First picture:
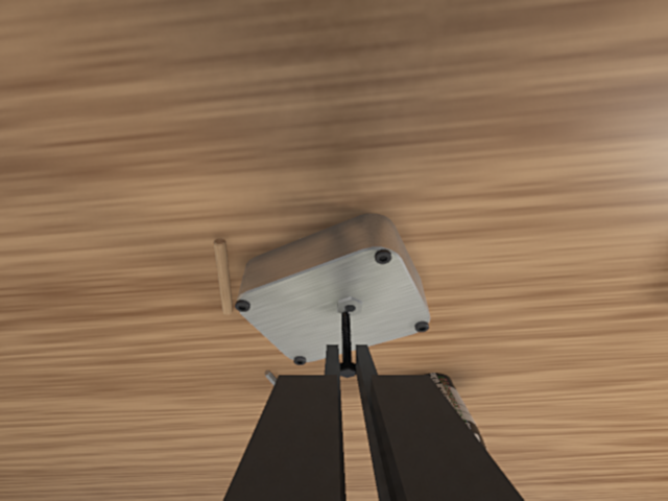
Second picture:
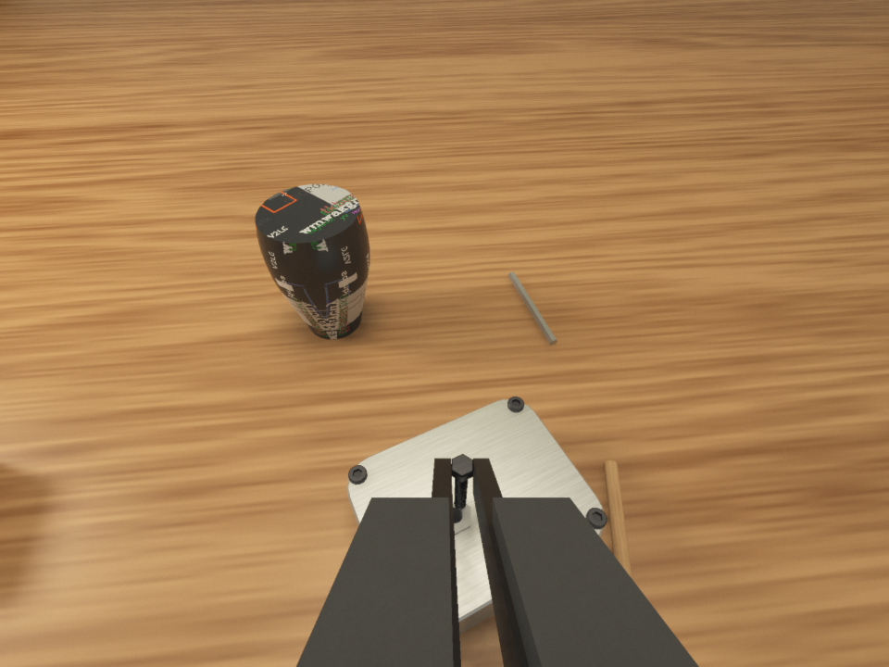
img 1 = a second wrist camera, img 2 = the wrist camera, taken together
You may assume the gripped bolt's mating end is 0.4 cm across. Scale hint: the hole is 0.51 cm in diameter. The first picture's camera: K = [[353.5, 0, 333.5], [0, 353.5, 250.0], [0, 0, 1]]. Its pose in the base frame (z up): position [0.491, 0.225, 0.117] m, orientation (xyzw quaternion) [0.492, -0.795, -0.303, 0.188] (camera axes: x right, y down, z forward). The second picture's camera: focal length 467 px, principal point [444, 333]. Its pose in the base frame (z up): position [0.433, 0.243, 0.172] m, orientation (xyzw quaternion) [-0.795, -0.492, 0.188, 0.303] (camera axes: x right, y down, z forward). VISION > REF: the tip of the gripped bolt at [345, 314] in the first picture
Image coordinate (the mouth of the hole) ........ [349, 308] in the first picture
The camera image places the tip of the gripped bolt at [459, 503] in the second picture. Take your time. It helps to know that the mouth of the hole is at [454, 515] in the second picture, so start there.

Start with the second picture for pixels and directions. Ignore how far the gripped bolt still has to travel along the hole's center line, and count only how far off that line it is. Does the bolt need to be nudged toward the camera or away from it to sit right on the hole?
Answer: Toward it
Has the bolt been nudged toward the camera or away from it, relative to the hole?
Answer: Away from it
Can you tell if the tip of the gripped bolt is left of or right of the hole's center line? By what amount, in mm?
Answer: 1.4 mm right
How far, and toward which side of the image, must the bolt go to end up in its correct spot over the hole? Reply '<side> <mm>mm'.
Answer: left 1.4mm
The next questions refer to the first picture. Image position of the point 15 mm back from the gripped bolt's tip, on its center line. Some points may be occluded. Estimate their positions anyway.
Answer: [346, 344]
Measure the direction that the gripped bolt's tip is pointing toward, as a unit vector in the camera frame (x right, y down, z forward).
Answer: [0.00, -0.67, 0.75]
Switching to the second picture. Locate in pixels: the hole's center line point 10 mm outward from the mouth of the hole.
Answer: [455, 502]
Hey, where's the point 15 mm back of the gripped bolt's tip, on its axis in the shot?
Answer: [461, 483]
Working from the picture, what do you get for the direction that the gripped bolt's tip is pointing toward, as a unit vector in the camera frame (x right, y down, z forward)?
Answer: [0.00, 0.67, 0.75]
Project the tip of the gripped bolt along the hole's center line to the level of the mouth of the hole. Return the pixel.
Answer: [459, 504]
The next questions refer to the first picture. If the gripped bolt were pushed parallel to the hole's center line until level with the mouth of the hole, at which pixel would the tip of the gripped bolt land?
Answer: [345, 313]
